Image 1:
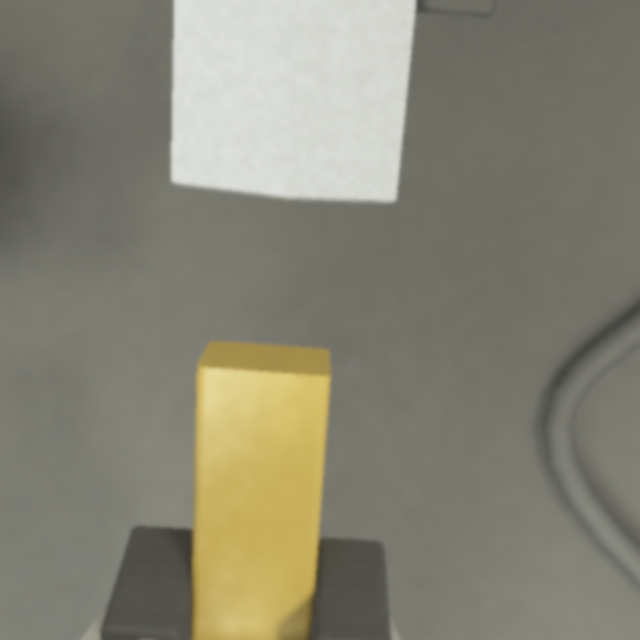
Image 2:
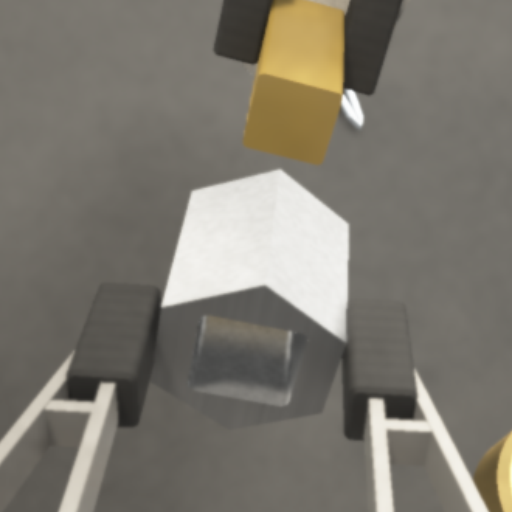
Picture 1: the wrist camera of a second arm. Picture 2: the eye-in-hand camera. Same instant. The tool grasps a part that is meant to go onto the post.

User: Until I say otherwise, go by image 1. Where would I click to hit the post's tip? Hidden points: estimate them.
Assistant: (266, 357)
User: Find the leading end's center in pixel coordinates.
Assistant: (284, 189)
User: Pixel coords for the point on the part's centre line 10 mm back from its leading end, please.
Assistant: (290, 85)
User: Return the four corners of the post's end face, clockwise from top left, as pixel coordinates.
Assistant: (209, 340), (329, 349), (330, 376), (196, 367)
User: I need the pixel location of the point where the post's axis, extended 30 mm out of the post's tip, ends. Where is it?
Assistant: (283, 23)
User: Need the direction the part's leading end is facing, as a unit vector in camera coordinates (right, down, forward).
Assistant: [-0.08, 0.92, 0.38]
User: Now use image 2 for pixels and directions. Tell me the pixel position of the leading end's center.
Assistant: (262, 242)
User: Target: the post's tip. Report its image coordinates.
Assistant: (291, 121)
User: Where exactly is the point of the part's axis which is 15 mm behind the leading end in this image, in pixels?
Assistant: (253, 310)
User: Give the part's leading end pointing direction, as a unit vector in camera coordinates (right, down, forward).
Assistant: [0.03, -0.65, 0.76]
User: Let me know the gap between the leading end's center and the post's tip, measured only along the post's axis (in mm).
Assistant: 15.4
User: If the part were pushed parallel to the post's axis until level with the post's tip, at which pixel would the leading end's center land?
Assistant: (270, 183)
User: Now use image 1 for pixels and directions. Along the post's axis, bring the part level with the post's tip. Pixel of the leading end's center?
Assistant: (276, 335)
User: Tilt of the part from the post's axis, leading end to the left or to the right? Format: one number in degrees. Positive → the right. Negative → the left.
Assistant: 0
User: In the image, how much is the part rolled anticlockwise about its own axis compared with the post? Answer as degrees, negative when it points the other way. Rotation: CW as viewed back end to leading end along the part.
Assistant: 2
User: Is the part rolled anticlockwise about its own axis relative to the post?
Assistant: Yes
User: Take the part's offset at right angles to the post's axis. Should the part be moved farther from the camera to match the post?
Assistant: No
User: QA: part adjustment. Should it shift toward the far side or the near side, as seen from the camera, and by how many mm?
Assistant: Near side, 11.6 mm
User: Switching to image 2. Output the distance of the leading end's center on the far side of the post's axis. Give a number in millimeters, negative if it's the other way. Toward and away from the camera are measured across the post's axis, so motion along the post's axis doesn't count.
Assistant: 11.4
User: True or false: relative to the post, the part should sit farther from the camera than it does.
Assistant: False
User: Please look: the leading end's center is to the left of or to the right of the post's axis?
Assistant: Left
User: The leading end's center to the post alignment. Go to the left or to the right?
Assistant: Right
